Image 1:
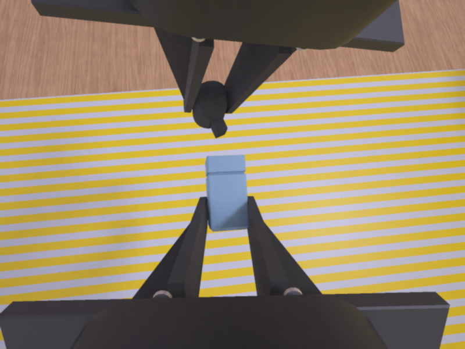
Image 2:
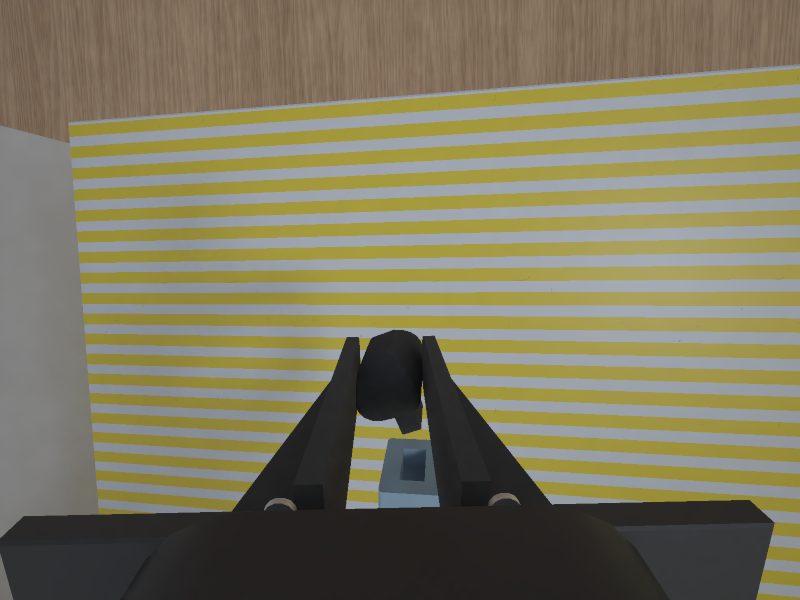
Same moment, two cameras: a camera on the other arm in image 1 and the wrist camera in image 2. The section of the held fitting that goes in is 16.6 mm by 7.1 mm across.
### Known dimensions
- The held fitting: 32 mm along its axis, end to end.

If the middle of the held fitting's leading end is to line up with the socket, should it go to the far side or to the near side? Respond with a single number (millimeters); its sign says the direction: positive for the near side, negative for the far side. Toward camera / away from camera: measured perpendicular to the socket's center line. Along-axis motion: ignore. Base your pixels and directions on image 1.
2.4

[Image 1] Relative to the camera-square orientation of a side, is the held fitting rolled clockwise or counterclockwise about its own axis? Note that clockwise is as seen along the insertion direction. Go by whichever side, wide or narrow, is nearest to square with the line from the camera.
Counterclockwise

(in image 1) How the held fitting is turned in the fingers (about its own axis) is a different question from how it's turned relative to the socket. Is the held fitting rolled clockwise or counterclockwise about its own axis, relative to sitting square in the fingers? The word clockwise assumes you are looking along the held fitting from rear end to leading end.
Clockwise

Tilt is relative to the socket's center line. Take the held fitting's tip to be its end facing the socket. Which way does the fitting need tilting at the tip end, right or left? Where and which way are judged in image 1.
Left

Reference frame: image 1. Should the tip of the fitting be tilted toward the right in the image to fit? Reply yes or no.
no

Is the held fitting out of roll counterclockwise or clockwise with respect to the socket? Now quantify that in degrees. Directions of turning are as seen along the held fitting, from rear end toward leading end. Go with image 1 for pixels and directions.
0°

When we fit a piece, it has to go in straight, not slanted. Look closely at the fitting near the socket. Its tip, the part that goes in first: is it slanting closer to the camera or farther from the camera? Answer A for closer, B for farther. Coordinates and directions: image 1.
B

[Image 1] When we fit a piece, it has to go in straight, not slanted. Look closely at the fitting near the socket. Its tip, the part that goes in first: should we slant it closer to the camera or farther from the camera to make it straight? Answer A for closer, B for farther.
A
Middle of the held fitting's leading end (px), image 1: (221, 133)
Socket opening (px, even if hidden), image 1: (223, 159)
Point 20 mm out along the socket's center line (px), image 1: (221, 128)
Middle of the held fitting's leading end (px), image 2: (413, 419)
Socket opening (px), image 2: (413, 464)
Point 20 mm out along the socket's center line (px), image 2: (413, 415)
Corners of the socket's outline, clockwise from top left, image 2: (403, 448), (426, 449), (424, 481), (399, 479)
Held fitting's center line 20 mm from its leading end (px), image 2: (392, 372)
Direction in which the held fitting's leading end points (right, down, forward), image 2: [0.38, 0.90, 0.21]
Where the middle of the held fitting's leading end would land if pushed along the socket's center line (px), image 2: (413, 460)
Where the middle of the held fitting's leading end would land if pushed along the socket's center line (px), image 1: (222, 159)
